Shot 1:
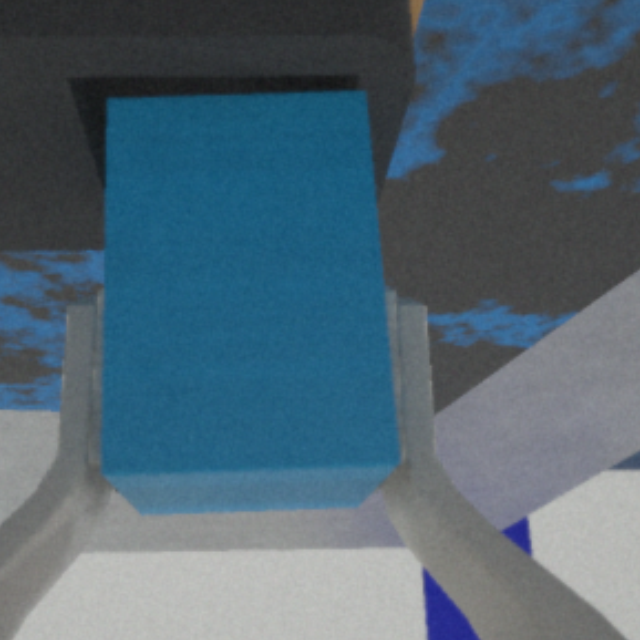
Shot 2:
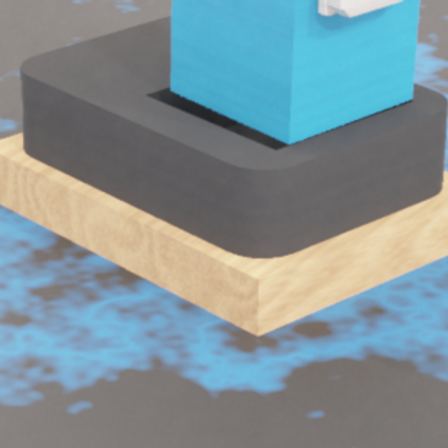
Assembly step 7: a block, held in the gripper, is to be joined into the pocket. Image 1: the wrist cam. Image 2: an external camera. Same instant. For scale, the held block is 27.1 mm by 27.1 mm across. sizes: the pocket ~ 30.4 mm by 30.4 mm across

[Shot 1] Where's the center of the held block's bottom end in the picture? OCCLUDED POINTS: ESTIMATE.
(238, 164)

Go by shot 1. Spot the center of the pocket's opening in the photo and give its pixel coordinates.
(218, 159)

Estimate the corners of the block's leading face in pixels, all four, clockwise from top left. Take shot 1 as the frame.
(107, 96), (365, 88), (337, 216), (140, 222)

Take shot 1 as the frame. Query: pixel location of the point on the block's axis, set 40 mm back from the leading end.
(250, 493)

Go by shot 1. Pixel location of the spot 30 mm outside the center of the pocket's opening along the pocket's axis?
(217, 395)

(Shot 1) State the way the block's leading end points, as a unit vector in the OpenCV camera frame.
[-0.04, -0.95, 0.29]

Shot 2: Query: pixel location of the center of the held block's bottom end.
(290, 96)

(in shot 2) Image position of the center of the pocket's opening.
(278, 98)

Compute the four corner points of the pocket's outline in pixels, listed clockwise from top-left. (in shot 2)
(144, 95), (281, 51), (414, 100), (276, 150)

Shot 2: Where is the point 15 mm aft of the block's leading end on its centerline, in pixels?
(294, 6)

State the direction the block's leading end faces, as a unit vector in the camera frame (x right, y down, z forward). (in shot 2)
[0.00, 0.87, 0.50]

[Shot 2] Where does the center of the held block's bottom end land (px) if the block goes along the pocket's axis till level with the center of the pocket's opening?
(290, 101)

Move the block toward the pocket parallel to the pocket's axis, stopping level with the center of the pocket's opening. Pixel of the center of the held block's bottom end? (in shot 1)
(238, 158)

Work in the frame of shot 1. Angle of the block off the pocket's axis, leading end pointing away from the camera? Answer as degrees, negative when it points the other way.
-1

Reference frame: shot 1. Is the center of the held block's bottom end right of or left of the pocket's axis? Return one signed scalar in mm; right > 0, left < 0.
2.4

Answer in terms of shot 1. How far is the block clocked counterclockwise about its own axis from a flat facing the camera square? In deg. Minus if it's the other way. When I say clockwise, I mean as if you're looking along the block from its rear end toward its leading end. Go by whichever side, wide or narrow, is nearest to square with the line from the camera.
-1

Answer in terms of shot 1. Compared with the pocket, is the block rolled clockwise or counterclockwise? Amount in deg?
0°

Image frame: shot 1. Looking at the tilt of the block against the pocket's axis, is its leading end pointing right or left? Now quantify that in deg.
Left, 2°
